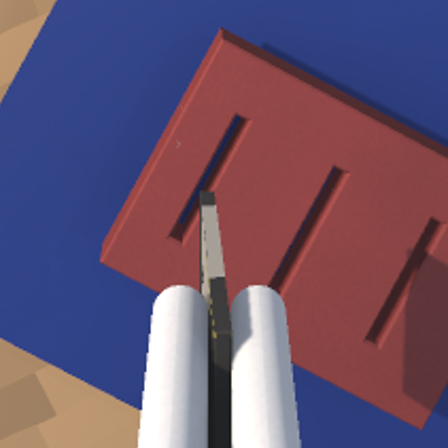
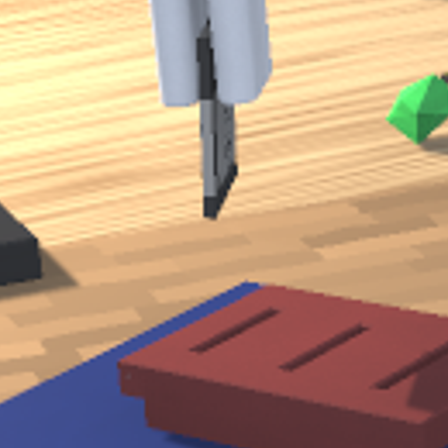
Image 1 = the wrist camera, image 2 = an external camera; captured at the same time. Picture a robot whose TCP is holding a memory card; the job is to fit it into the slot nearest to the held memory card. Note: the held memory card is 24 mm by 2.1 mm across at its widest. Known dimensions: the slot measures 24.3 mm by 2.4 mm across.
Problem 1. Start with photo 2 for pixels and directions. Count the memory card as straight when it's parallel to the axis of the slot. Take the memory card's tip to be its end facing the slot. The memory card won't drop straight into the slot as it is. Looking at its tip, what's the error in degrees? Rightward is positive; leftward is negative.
-2°
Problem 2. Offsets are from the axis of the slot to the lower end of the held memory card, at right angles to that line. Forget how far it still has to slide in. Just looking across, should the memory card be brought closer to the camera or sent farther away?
farther away
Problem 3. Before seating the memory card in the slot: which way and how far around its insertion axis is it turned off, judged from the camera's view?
counterclockwise 29°
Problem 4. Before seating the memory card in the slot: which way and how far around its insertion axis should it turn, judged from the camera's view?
clockwise 29°
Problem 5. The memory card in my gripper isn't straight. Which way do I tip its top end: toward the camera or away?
Away from the camera.
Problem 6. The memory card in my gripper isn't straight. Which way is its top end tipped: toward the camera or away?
Toward the camera.
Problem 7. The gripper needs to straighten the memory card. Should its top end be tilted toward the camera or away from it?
away
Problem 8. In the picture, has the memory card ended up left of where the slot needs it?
Yes
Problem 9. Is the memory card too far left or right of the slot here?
left
